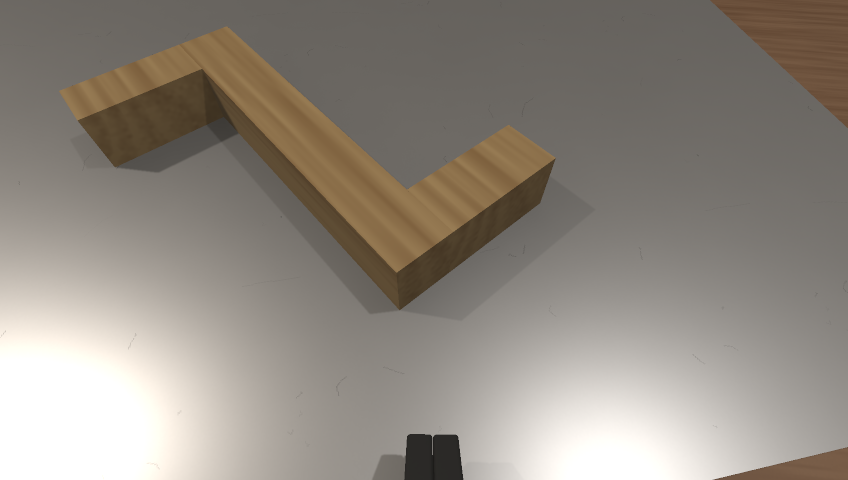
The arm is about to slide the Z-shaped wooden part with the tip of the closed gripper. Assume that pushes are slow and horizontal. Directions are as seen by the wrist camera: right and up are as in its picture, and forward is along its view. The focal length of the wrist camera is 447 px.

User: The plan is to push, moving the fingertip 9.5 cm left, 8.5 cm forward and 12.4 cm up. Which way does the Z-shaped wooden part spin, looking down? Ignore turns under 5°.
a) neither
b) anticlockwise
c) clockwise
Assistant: a
